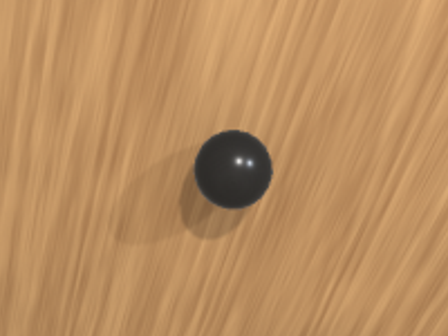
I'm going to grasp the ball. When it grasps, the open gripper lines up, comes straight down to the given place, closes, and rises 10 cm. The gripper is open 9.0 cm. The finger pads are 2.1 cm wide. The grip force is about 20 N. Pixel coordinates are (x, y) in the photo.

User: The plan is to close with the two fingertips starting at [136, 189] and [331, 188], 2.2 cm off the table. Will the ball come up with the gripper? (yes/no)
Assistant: yes
